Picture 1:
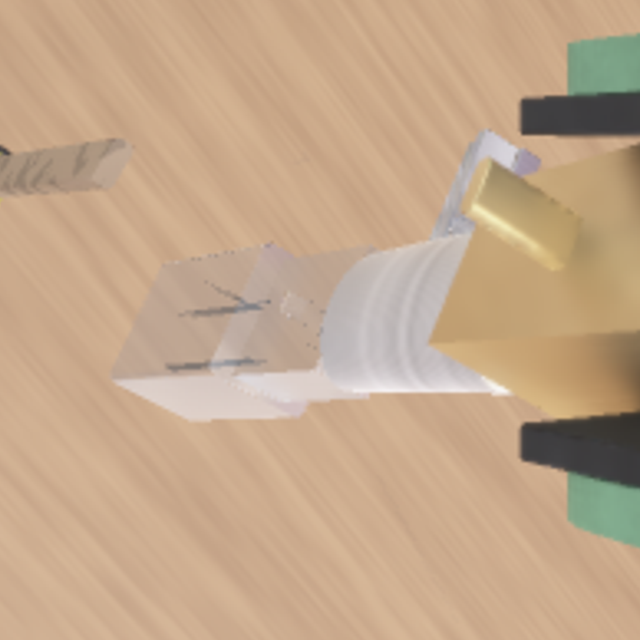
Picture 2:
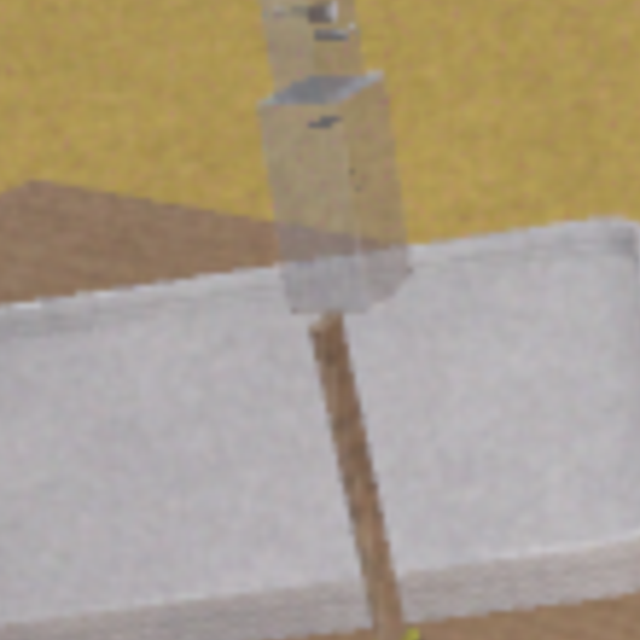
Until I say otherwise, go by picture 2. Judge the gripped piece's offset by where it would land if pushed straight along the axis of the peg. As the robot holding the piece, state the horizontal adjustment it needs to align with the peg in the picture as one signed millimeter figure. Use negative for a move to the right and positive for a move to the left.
+3.5 mm

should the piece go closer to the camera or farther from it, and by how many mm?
farther from the camera, 17.4 mm

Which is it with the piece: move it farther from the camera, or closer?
Move it farther from the camera, 17.4 mm.

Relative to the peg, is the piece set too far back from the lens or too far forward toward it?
Too far forward toward the lens, 17.4 mm.

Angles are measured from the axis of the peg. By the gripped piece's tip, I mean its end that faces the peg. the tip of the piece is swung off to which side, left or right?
left

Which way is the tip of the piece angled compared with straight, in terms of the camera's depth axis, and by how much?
Toward the camera, 5°

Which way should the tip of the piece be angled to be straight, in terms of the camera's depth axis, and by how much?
Away from the camera, 5°

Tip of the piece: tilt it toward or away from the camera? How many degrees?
Away, 5°
